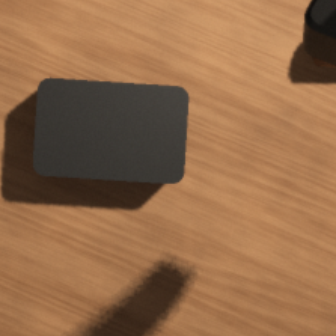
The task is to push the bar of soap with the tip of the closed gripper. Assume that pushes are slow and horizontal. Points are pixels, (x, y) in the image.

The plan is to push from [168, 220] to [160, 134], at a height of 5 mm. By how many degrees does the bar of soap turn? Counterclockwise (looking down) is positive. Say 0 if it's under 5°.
37
